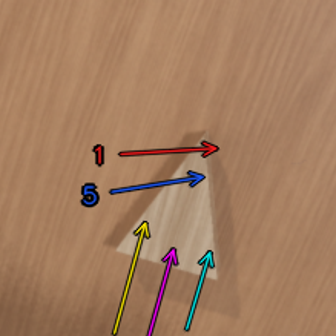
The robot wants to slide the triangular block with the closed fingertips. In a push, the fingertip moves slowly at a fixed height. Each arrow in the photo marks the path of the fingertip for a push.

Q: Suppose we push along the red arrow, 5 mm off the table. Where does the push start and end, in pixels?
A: From [120, 154] to [215, 148]

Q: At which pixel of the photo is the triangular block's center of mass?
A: [181, 218]

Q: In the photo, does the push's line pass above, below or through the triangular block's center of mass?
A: Above it

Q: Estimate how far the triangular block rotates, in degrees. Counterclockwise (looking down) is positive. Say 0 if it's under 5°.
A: -29
